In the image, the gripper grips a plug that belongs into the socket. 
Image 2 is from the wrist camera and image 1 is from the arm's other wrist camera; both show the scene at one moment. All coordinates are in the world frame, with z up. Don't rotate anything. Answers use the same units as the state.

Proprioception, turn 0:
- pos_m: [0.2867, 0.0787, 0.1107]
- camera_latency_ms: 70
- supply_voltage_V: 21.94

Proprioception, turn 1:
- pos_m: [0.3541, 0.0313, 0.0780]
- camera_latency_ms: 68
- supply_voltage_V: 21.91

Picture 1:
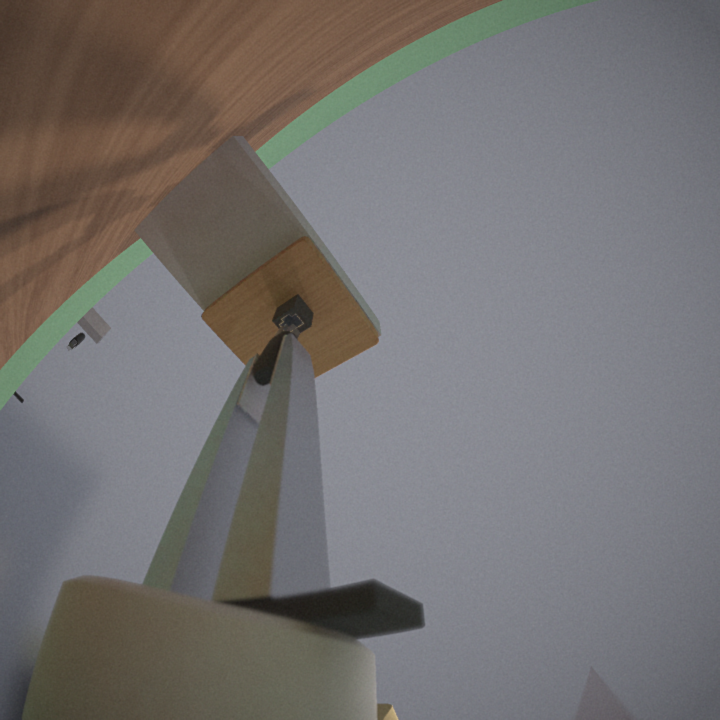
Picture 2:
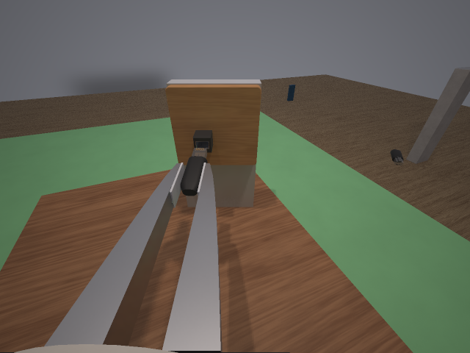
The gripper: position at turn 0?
[0.2867, 0.0787, 0.1107]
